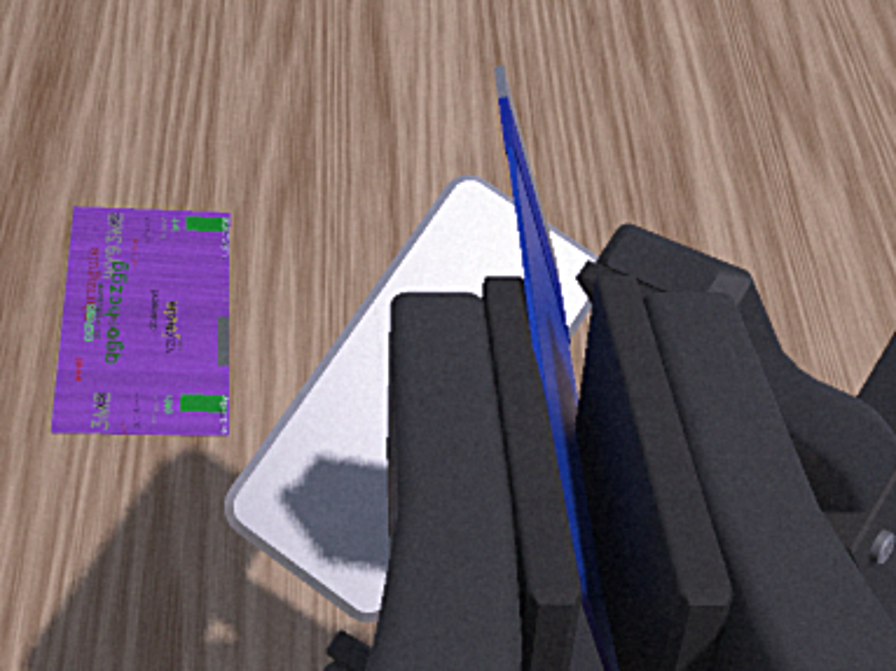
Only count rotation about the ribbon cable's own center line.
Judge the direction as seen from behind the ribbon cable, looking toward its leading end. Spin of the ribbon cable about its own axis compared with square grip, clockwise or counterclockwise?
counterclockwise
